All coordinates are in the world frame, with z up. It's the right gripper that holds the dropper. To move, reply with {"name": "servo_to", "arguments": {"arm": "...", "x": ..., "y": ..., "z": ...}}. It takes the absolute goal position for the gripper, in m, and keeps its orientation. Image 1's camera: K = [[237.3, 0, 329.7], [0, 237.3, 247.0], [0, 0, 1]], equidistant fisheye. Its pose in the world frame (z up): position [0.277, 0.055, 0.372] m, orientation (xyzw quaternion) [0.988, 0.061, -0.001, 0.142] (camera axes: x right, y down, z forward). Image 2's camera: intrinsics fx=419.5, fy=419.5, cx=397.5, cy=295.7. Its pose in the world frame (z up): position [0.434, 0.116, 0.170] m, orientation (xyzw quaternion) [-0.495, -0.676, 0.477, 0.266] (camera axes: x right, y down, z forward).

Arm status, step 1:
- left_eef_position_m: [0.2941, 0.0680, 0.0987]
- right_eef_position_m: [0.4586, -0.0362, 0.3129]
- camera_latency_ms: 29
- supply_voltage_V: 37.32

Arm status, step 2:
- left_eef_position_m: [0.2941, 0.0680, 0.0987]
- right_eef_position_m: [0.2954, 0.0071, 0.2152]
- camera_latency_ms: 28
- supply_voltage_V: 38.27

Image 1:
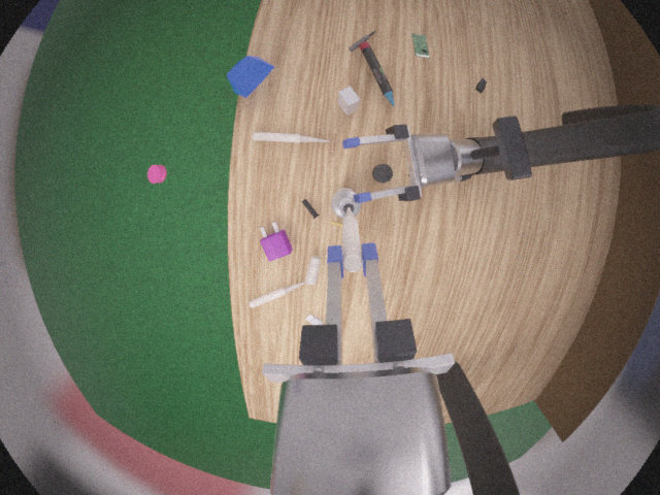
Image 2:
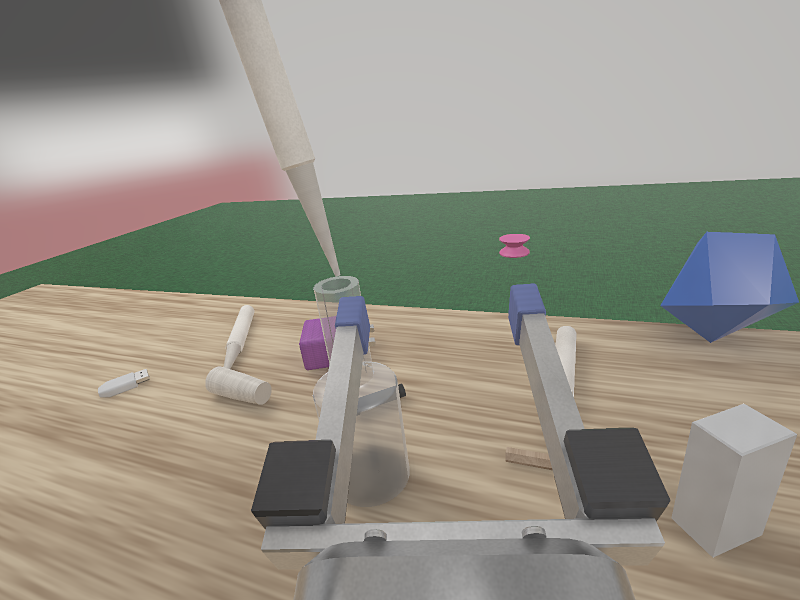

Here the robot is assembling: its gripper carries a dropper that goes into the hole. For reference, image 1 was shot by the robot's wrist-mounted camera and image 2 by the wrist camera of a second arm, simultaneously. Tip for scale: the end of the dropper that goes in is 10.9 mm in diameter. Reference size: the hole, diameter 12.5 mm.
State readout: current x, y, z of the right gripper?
[0.2954, 0.0071, 0.2152]
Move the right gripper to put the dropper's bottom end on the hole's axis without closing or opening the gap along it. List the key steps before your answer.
Now at [0.2954, 0.0071, 0.2152]
Move by [0.0003, -0.0015, 0.0000]
x: 0.2954 + 0.0003 = 0.2957
y: 0.0071 - 0.0015 = 0.0056
z: 0.2152 + 0.0000 = 0.2152
=> {"name": "servo_to", "arguments": {"arm": "right", "x": 0.2957, "y": 0.0056, "z": 0.2152}}
